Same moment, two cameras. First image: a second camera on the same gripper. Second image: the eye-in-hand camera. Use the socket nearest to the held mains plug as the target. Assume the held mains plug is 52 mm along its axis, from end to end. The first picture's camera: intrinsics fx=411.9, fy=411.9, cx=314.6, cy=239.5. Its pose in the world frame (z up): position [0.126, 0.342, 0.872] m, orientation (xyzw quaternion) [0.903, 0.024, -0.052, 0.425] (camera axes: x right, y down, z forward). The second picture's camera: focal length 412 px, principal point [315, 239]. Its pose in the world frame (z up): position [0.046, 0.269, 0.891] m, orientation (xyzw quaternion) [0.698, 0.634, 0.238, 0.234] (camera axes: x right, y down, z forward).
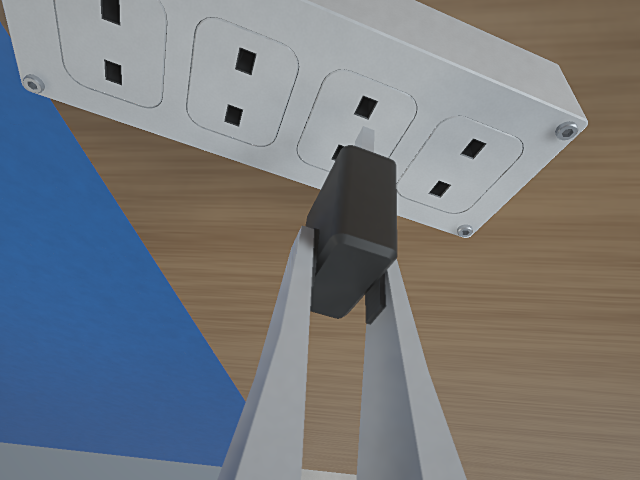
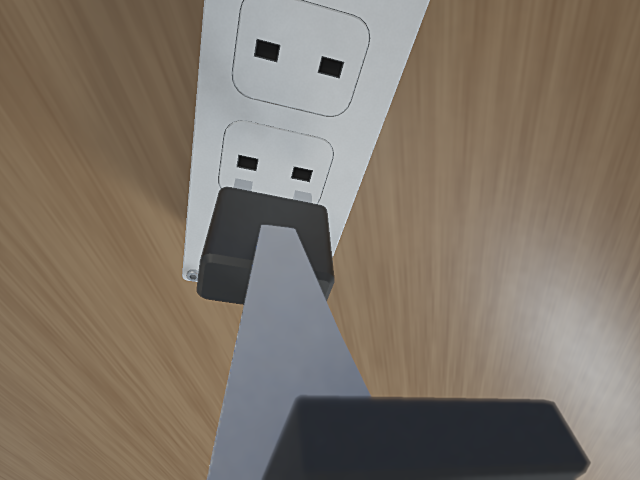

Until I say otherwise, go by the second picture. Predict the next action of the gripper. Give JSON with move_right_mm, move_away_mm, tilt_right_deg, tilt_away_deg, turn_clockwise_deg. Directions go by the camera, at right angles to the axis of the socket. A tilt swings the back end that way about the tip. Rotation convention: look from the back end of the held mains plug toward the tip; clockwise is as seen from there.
{"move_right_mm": 0.0, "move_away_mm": -0.2, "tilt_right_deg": 0, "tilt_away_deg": 0, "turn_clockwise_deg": 0}
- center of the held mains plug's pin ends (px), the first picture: [351, 159]
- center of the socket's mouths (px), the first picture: [353, 132]
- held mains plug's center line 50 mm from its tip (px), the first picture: [339, 280]
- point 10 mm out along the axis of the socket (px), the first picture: [351, 149]
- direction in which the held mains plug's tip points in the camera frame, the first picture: [0.12, -0.76, 0.63]
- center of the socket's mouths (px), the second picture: [274, 168]
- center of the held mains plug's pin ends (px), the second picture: [273, 189]
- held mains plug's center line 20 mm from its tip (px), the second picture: [270, 221]
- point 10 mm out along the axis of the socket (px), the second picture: [273, 181]
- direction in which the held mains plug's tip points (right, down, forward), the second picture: [-0.04, -0.63, 0.78]
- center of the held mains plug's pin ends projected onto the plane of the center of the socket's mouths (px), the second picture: [274, 169]
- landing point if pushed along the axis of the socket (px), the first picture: [353, 132]
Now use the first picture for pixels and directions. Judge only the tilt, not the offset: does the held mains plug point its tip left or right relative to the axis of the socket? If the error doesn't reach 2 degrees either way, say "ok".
ok
